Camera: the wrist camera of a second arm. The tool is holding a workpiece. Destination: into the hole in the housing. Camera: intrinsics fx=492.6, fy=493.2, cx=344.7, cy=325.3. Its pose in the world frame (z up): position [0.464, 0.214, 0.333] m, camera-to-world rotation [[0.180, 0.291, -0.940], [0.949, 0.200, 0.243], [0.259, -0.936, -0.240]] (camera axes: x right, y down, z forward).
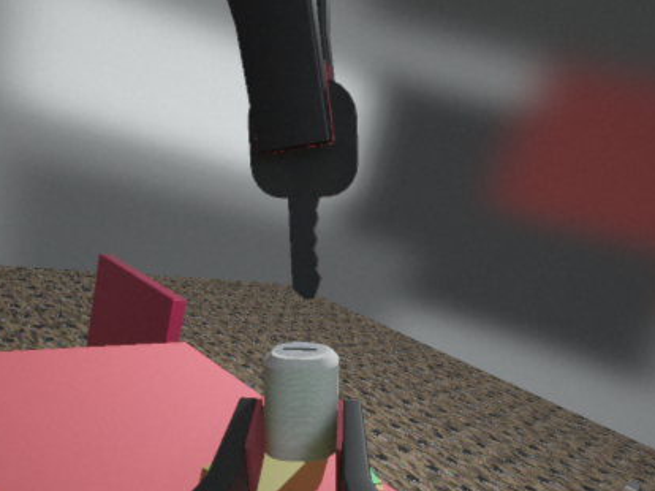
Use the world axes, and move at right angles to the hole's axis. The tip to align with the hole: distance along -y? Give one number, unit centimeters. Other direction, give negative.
0.2
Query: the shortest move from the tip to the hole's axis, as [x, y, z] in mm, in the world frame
[-0.5, -2.4, -0.6]
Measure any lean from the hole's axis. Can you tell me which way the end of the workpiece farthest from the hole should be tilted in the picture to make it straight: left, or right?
Right
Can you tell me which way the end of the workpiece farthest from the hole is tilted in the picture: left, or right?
Left
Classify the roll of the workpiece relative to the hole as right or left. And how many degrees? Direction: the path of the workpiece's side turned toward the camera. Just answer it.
Left, 10 degrees
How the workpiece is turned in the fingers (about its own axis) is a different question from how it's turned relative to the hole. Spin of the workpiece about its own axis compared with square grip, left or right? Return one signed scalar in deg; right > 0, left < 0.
0
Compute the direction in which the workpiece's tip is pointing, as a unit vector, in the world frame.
[0.12, 0.27, -0.96]
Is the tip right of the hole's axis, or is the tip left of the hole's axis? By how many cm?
Right, 0.2 cm
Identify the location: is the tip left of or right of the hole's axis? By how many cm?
Right, 0.2 cm
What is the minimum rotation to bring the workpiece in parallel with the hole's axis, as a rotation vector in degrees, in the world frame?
[-3, 3, 0]
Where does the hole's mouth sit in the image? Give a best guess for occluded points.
(300, 349)
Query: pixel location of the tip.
(309, 298)
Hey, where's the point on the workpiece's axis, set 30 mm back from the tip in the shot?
(304, 182)
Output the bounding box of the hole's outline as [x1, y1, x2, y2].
[282, 347, 317, 350]
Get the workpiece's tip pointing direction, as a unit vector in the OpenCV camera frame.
[0.03, 0.98, 0.18]
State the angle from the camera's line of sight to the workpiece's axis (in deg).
83 degrees
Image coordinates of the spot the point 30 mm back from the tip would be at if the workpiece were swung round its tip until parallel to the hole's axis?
(310, 182)
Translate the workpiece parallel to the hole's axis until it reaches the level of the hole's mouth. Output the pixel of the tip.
(309, 349)
